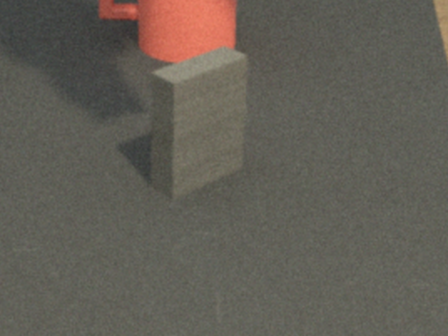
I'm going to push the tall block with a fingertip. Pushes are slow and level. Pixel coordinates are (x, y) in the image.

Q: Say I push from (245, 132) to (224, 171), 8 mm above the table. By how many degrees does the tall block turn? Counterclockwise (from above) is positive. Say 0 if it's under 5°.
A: -56
